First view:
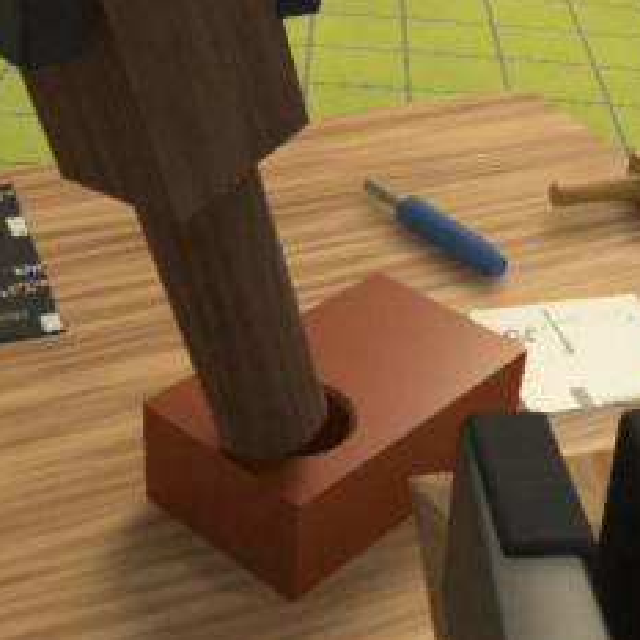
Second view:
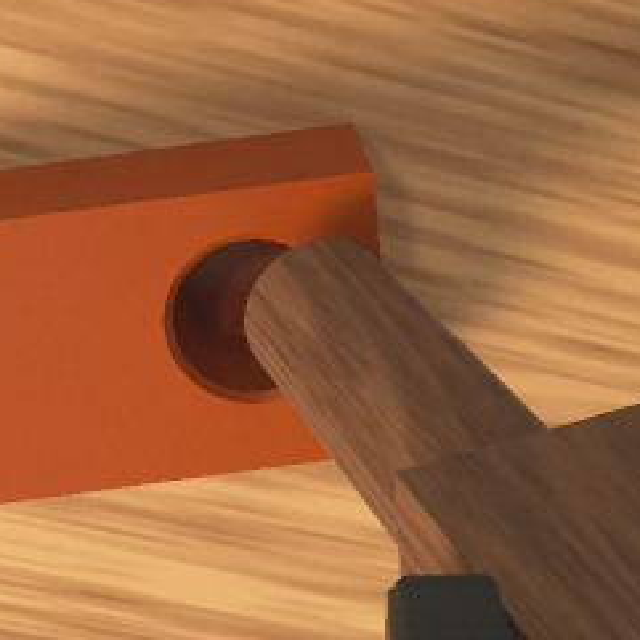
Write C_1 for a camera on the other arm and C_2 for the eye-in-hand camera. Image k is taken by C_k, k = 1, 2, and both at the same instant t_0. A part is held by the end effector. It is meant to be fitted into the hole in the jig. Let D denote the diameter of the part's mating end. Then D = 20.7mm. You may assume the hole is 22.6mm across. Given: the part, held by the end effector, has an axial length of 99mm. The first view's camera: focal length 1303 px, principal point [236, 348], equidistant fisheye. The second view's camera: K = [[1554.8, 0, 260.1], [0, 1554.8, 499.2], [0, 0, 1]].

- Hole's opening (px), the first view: [292, 415]
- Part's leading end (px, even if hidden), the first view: [274, 424]
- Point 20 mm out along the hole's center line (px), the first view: [296, 328]
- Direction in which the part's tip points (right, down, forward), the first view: [0.25, 0.73, 0.64]
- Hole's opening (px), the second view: [254, 320]
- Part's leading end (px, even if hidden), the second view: [312, 304]
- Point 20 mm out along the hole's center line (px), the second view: [263, 379]
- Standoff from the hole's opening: 3.8 mm
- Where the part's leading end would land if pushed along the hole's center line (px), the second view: [310, 294]
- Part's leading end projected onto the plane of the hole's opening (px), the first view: [273, 440]

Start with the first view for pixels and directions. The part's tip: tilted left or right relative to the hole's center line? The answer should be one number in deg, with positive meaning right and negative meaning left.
15

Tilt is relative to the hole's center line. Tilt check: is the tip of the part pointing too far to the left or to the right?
right

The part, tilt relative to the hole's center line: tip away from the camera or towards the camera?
Away

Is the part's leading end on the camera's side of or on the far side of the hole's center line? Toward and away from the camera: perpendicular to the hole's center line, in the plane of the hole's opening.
Camera's side

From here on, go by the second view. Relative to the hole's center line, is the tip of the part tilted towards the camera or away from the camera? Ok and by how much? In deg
Towards, 7°
